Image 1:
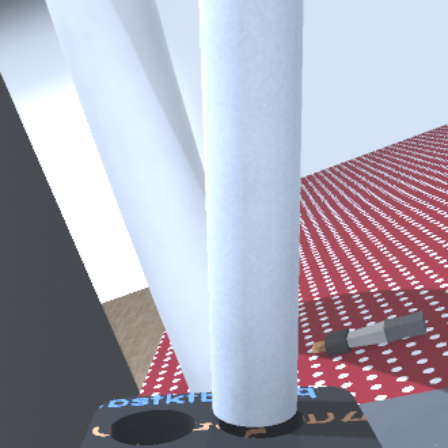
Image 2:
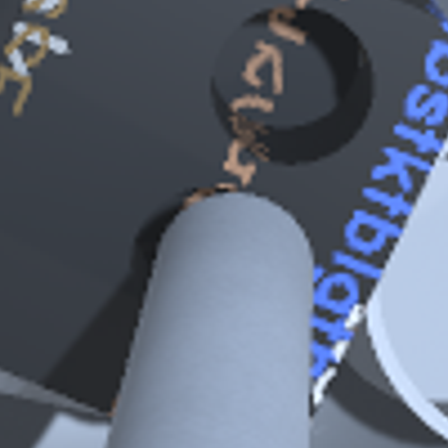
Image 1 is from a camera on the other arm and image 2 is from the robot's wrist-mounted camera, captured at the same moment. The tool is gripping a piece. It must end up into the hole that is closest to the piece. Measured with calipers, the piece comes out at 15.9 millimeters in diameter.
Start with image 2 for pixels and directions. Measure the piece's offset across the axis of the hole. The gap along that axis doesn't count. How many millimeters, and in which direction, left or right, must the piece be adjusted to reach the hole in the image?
2 mm, left

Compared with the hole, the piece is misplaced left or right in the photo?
Right

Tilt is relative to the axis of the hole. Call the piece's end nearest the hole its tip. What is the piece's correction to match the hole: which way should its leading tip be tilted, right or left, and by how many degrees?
Left, 4.0 degrees
